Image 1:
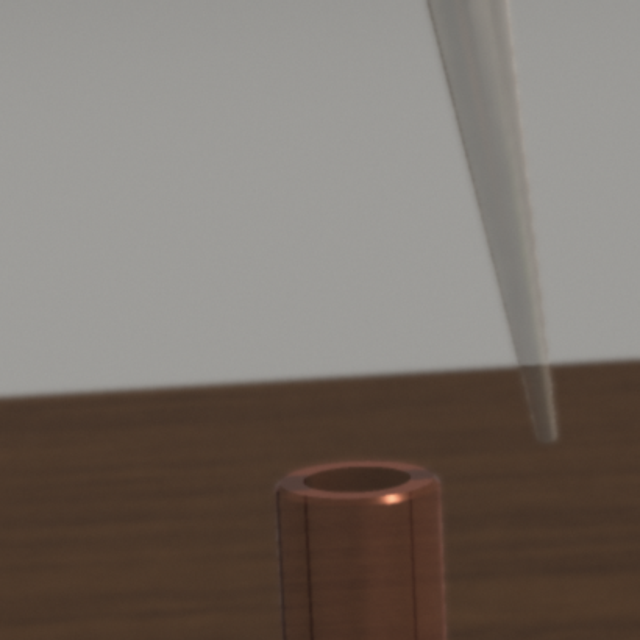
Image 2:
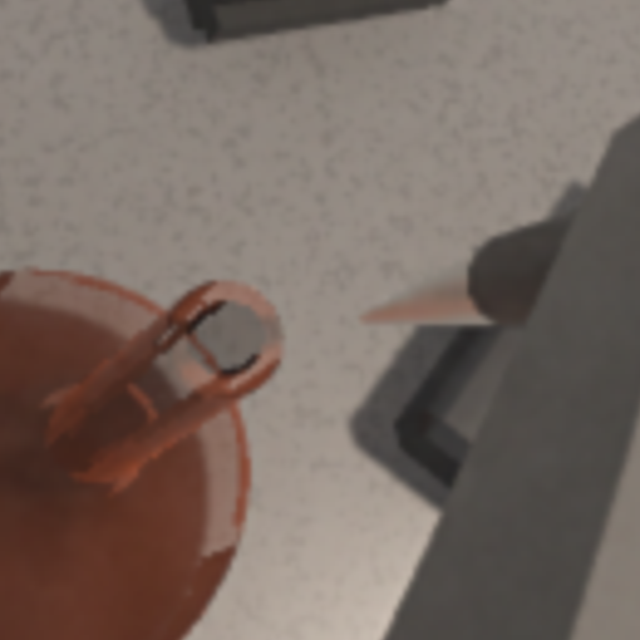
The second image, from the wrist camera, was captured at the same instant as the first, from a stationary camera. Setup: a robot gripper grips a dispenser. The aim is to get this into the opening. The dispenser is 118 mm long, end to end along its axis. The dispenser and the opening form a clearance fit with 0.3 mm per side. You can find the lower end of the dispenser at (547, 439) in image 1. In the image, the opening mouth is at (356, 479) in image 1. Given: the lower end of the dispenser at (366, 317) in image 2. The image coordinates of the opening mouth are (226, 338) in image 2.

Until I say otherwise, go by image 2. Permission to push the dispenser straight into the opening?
Not yet. Tilt the dispenser's rear end 6.2° to the right and 11.5° toward the top of the picture, pivoting on its tip. Shift the dispenser 12.2 mm to the left and 3.6 mm toward the bottom of the picture. Then guide it straight in.
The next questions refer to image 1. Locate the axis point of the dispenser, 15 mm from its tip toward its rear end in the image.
(509, 231)
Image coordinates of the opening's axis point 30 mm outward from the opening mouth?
(337, 30)
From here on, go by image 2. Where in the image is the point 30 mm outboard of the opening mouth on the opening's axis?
(347, 247)
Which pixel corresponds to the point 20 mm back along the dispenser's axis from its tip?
(423, 302)
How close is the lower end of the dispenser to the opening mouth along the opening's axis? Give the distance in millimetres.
1.9 mm
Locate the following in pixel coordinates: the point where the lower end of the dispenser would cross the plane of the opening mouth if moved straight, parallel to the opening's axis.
(358, 321)
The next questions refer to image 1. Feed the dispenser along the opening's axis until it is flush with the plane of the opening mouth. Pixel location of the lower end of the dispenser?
(548, 466)
